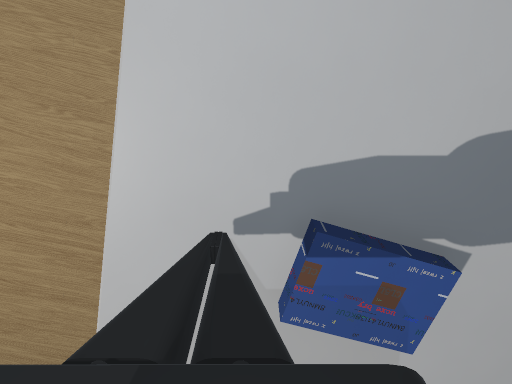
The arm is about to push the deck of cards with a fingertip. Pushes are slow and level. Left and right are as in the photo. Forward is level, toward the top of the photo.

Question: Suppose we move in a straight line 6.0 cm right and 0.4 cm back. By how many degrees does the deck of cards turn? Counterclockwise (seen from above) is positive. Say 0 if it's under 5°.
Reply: -10
